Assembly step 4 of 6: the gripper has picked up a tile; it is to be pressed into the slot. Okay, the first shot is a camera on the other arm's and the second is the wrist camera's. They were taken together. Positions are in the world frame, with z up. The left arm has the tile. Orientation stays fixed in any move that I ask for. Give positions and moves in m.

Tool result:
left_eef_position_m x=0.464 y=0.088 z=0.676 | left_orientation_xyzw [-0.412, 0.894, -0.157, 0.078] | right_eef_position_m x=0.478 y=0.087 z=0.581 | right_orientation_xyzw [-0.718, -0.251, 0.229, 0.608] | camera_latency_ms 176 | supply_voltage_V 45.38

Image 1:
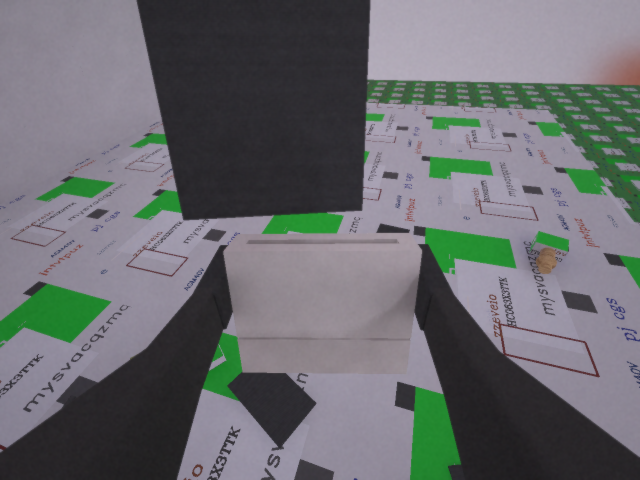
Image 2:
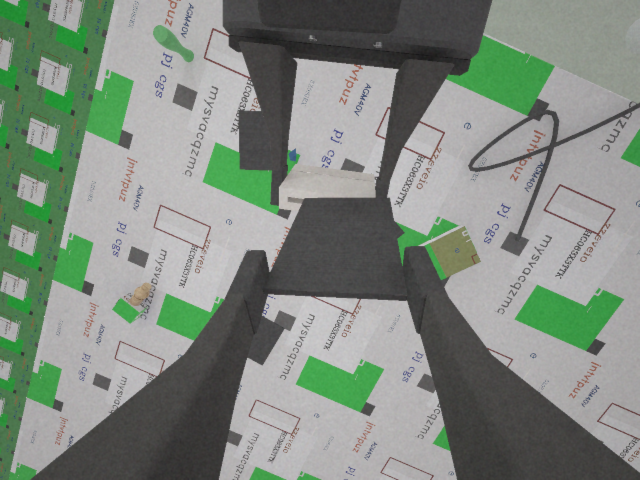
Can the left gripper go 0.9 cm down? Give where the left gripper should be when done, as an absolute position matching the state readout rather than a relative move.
x=0.464 y=0.088 z=0.667
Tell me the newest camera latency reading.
176 ms
